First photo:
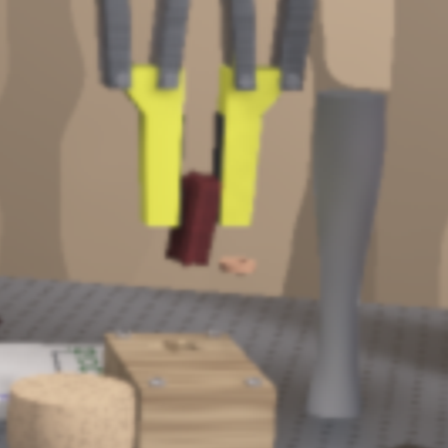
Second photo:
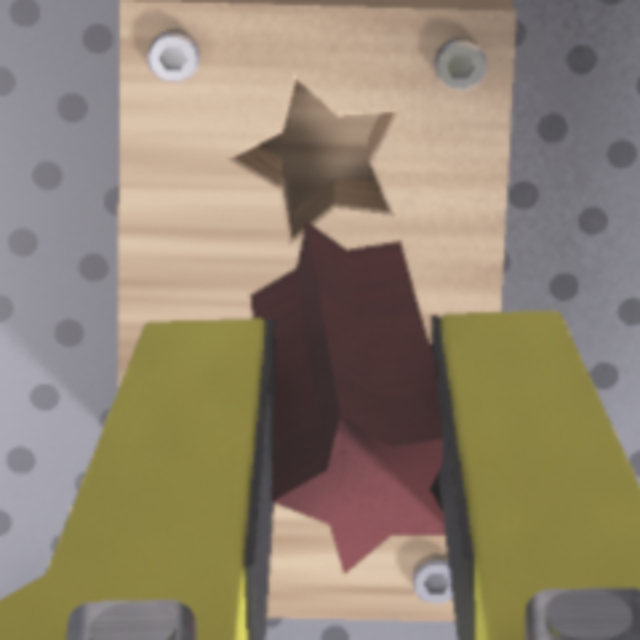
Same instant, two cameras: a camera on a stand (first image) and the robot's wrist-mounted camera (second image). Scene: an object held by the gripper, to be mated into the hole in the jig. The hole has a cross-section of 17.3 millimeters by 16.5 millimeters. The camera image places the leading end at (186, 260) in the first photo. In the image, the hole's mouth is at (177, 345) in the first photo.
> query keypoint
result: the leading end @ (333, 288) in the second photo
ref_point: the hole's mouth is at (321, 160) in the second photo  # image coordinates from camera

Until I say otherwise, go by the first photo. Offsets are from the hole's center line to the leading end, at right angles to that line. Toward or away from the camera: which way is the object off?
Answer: Toward the camera
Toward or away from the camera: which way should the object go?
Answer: Away from the camera
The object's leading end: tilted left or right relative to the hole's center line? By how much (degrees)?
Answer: 8° left
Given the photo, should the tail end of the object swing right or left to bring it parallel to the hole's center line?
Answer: left
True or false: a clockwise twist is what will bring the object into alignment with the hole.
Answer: True
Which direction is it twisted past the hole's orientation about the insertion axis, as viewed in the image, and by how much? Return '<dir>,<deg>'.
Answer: counterclockwise,3
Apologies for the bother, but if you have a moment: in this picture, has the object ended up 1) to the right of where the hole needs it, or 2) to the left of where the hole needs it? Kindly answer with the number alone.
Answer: 1
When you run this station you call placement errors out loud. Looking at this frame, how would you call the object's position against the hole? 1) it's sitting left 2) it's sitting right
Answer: 2
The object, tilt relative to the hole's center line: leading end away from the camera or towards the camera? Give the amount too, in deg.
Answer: 7° away
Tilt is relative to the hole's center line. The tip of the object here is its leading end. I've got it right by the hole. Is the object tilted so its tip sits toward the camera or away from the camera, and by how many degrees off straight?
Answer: Tip away from the camera, 7°
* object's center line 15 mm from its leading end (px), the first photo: (195, 215)
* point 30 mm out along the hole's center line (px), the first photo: (181, 252)
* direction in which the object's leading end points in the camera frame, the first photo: [-0.17, 0.94, 0.29]
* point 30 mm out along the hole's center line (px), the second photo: (318, 273)
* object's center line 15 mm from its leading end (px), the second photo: (353, 390)
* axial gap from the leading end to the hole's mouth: 28.0 mm
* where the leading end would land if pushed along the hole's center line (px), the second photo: (333, 181)
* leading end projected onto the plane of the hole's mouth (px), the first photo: (182, 347)
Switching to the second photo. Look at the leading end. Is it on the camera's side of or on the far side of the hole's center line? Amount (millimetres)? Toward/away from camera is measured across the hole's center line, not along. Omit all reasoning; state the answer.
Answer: 2.2 mm to the far side
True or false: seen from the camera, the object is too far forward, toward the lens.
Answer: False
